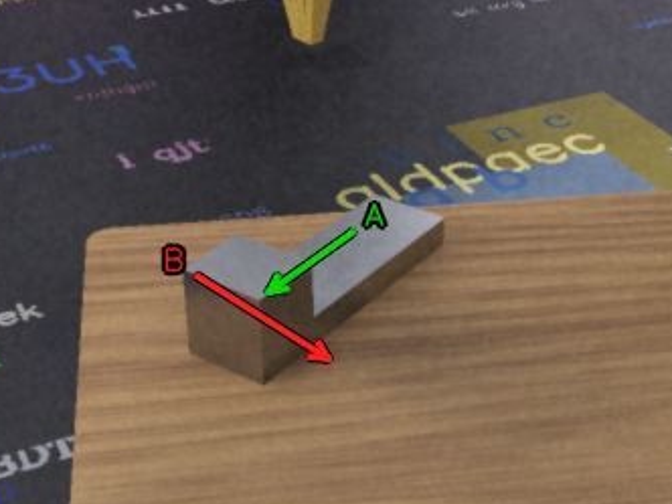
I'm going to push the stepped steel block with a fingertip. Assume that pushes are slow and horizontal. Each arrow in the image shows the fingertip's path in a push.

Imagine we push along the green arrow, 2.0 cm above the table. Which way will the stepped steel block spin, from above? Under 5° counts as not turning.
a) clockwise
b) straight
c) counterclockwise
b

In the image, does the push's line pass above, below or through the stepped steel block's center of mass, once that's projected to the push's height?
Through it

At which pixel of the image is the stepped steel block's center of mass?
(301, 285)

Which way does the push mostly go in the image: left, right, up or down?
left

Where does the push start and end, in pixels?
From (352, 232) to (269, 291)
